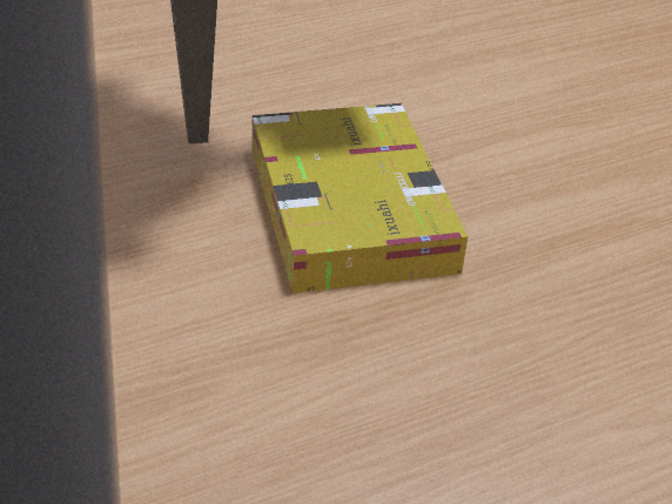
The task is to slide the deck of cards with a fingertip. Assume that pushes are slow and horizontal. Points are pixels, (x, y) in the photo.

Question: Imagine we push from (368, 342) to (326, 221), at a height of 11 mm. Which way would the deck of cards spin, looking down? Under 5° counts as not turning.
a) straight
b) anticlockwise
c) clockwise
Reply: c
